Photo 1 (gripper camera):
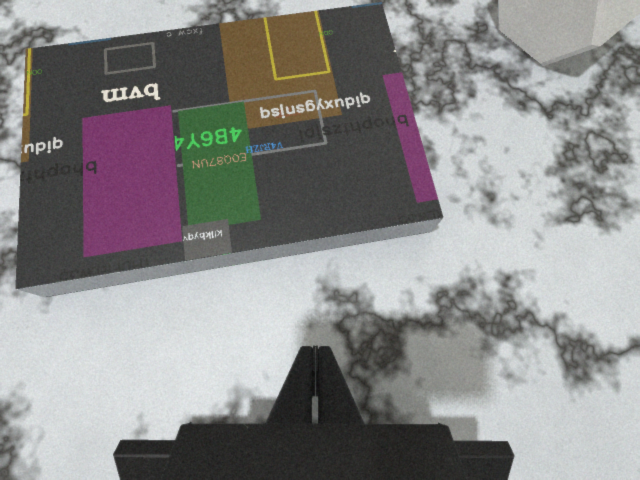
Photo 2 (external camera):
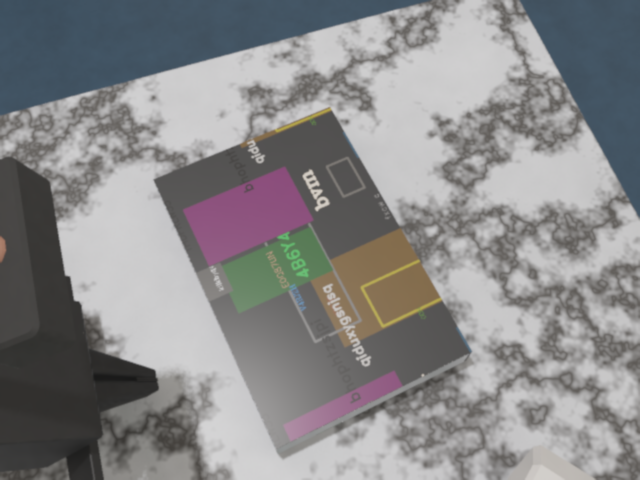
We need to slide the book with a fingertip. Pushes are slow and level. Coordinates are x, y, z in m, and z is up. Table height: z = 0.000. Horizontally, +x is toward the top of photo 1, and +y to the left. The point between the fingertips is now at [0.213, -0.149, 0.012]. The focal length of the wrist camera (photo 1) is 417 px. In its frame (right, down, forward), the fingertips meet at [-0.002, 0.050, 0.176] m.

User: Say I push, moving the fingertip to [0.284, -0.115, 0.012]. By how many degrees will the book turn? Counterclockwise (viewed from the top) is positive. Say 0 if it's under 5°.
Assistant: 0

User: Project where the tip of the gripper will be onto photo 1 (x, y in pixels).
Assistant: [243, 201]

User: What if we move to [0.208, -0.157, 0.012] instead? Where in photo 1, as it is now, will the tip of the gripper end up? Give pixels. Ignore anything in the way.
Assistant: [334, 370]

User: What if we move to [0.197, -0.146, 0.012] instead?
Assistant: [306, 398]
